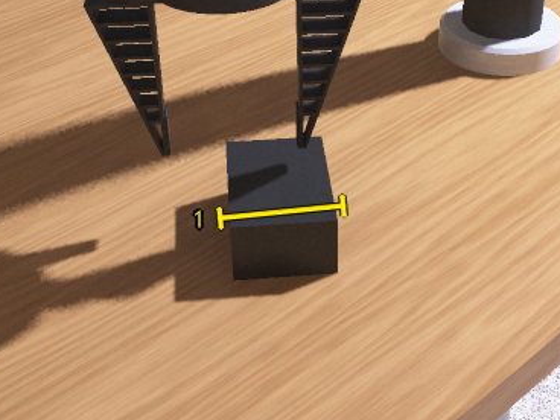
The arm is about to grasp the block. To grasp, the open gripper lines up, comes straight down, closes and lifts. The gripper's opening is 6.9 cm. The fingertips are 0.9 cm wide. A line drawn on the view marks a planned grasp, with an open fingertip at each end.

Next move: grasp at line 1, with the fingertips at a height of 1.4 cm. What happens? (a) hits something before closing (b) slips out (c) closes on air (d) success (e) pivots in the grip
d
